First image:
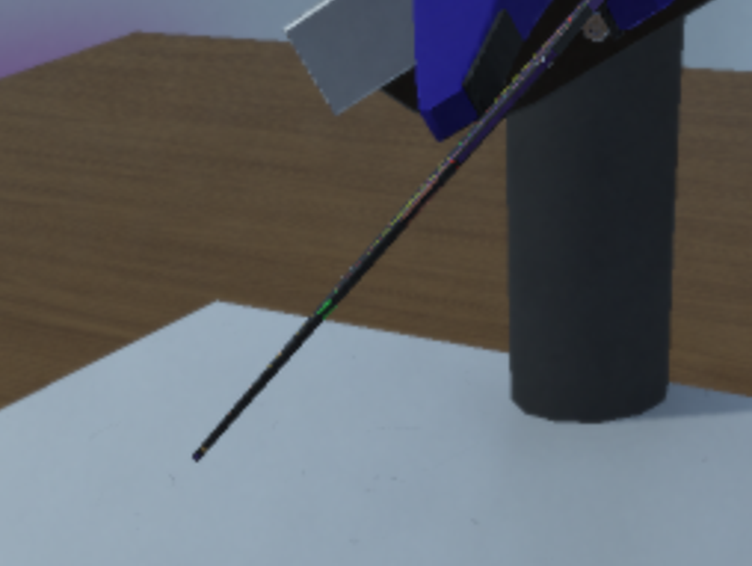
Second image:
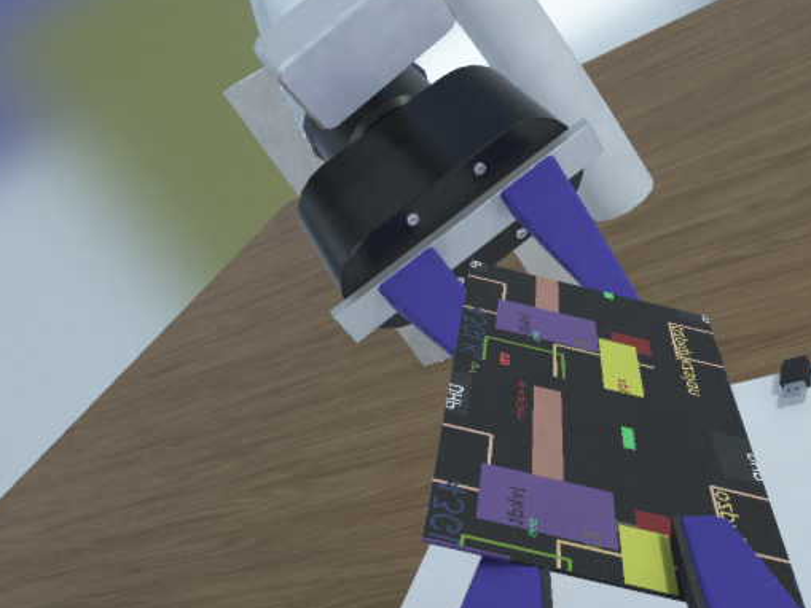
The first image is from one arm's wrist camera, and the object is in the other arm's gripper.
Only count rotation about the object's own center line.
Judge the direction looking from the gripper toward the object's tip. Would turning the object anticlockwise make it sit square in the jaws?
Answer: yes
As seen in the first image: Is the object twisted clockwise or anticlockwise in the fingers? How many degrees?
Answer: anticlockwise, 17°
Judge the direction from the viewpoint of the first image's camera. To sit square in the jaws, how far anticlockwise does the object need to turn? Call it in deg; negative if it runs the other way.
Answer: -17
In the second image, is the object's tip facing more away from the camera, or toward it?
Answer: away
